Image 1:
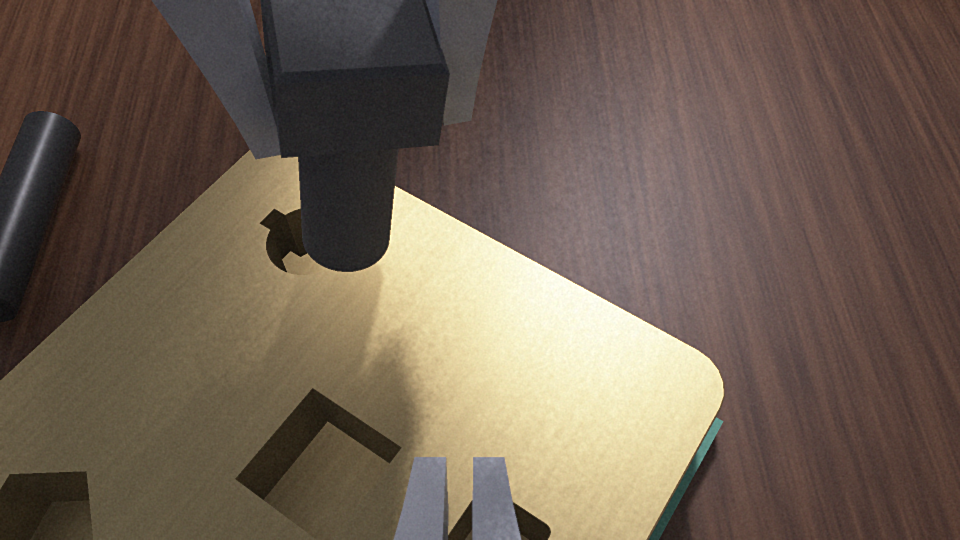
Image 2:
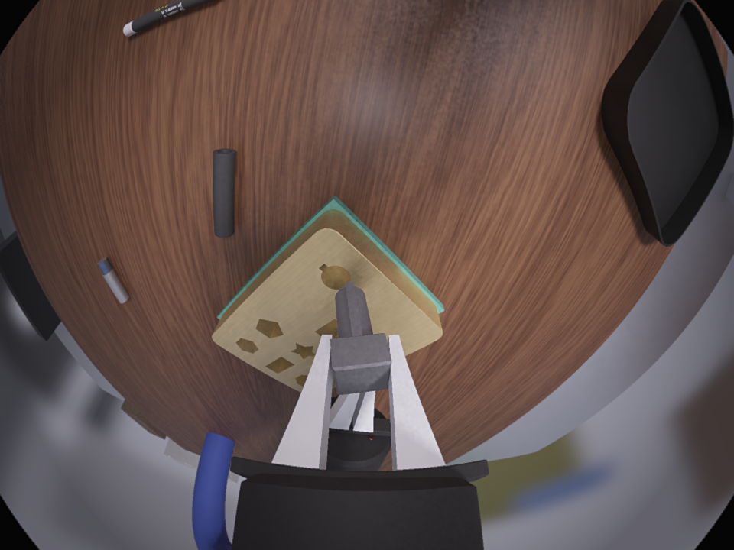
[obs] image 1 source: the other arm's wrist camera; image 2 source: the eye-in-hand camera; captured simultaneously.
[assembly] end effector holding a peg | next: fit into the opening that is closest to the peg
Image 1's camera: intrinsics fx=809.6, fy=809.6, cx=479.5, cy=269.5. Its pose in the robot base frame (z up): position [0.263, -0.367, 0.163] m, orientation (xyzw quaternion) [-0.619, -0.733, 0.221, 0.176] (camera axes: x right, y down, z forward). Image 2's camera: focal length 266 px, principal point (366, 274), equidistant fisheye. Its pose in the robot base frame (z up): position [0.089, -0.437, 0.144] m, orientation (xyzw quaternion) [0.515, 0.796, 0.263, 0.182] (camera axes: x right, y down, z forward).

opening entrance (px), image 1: (307, 240)
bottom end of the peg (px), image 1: (346, 236)
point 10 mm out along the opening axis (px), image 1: (297, 209)
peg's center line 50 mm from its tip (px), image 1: (351, 20)
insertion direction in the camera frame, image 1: [0.02, 0.54, 0.84]
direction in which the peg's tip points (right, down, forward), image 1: [-0.15, 0.56, 0.82]
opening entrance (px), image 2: (335, 278)
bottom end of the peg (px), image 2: (350, 297)
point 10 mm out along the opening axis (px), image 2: (333, 289)
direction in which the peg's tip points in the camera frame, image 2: [-0.15, -0.61, 0.78]
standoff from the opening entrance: 8.1 mm
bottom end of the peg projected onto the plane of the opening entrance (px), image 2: (351, 288)
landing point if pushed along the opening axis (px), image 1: (352, 259)
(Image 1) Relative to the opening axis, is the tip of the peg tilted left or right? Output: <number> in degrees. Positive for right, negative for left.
-9.4
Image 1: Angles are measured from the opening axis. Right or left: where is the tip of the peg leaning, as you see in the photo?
left
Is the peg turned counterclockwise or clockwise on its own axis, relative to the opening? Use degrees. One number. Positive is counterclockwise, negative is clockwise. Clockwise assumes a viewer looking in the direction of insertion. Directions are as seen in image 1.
-42.0
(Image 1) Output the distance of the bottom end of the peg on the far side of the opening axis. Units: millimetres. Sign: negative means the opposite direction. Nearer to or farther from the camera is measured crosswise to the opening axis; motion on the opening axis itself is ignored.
-7.7
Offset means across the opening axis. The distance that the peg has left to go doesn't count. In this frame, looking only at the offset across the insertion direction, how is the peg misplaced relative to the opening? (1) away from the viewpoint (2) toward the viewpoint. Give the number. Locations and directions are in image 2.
1
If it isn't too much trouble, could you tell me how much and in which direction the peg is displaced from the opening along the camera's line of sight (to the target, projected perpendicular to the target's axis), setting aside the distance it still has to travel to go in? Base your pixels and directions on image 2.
5.6 mm away from the camera
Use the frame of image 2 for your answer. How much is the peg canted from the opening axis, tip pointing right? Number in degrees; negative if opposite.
-9.5
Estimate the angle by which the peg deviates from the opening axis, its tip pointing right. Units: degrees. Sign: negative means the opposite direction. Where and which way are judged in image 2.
-9.5
